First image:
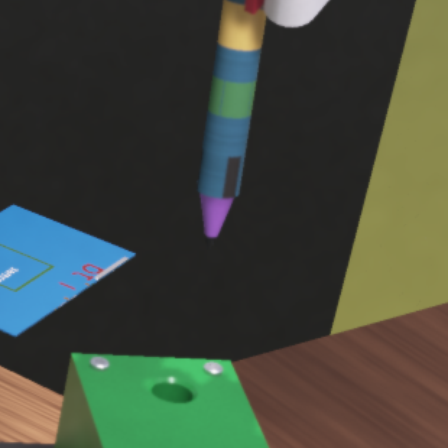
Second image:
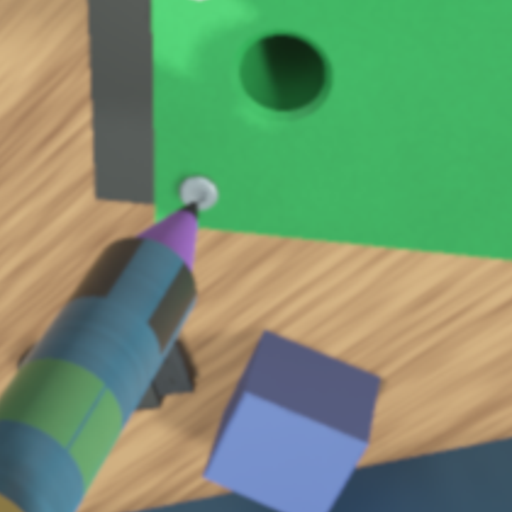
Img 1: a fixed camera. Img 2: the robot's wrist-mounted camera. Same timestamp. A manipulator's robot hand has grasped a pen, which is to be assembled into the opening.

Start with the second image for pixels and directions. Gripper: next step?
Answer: Tilt the pen's rear end 5 degrees right and 4 degrees to the near side, pivoting on its leading end. Move the pen 3.0 mm right and 1.2 mm to the far side. Then push it straight in.
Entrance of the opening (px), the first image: (172, 390)
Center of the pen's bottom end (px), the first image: (209, 249)
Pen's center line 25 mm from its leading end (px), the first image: (225, 140)
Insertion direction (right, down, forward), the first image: [-0.12, 0.82, 0.56]
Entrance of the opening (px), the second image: (280, 76)
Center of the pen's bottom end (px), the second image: (194, 205)
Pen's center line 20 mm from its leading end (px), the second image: (118, 324)
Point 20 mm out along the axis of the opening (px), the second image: (248, 156)
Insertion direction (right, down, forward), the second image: [0.38, -0.50, 0.78]
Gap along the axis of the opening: 34.8 mm
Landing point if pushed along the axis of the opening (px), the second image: (259, 57)
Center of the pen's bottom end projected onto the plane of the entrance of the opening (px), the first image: (179, 384)

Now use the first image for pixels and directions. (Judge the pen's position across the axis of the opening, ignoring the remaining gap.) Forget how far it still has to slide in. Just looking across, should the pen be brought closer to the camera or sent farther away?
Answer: closer

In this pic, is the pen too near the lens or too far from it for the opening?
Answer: Too far
